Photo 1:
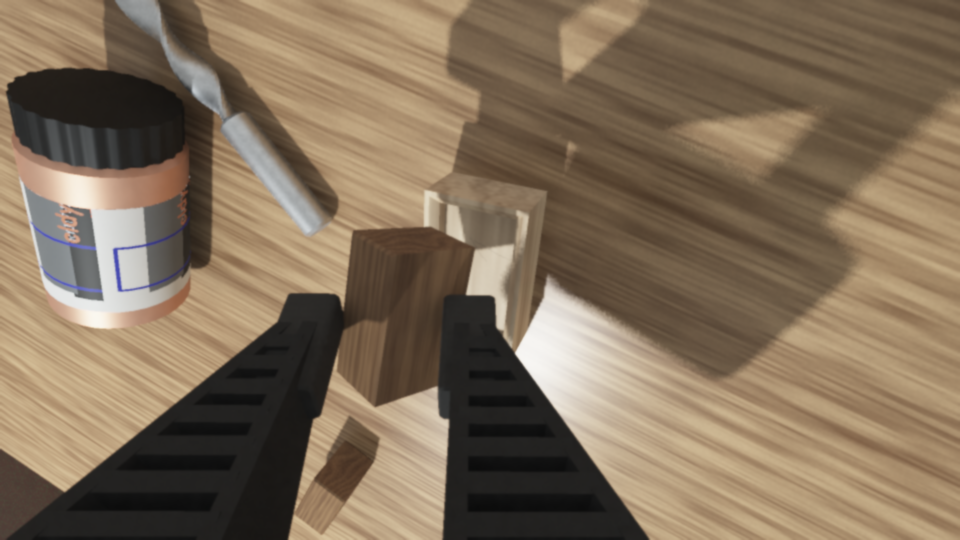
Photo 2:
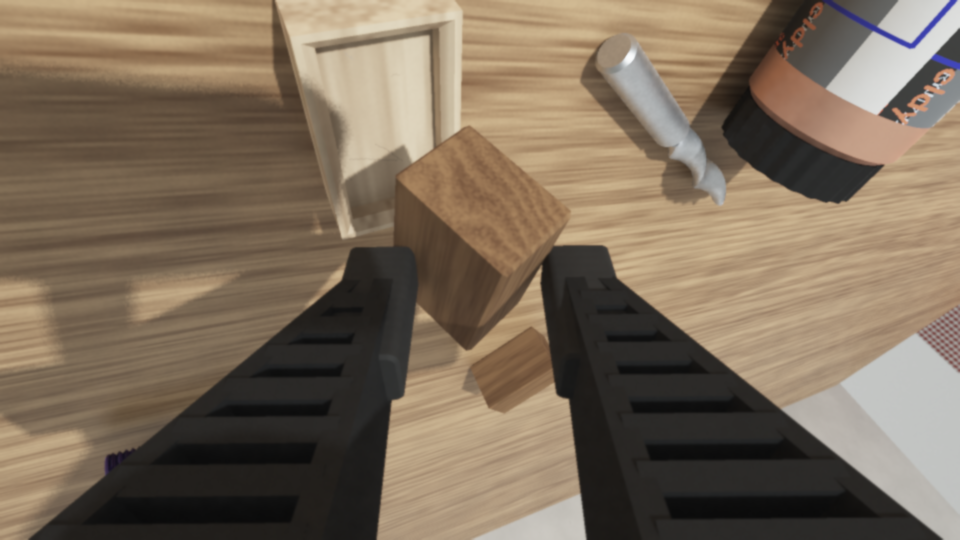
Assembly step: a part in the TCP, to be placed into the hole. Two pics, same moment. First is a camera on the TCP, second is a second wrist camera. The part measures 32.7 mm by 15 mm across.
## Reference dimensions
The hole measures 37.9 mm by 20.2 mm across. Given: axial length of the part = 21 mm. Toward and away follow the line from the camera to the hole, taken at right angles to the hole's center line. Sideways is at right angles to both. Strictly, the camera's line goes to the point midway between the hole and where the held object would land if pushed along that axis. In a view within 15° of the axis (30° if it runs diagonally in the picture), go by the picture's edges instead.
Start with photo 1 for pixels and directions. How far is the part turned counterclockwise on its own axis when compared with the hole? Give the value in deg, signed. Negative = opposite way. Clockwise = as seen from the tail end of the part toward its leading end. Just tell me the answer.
1

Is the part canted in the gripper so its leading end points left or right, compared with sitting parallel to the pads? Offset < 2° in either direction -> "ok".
right

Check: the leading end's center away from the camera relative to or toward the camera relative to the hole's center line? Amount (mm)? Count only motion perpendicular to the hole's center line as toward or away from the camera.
toward, 2 mm

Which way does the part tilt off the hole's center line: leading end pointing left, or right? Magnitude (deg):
right, 28°

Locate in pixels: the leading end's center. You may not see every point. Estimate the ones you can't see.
[442, 304]

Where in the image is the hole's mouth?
[469, 281]

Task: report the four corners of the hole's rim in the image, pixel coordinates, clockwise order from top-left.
[436, 205], [514, 222], [499, 350], [432, 330]

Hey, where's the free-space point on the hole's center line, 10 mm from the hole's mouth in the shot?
[453, 300]

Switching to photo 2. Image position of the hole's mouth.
[393, 142]

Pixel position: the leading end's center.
[423, 209]

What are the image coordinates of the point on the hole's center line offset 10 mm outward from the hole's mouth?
[410, 176]

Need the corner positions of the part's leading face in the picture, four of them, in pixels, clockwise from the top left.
[395, 174], [463, 127], [442, 233], [392, 273]

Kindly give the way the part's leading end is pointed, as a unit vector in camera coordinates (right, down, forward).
[-0.72, -0.66, 0.20]

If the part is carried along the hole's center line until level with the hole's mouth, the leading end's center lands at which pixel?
[395, 152]

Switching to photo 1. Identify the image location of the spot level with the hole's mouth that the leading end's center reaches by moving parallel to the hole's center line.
[469, 273]
